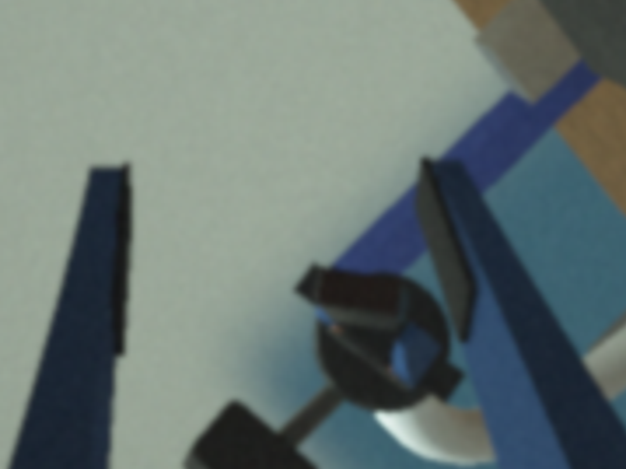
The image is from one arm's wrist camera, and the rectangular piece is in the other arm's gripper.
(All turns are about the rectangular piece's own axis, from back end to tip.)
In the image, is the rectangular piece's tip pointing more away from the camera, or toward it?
toward
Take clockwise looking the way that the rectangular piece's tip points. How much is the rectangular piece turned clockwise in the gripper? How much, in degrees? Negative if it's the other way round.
28
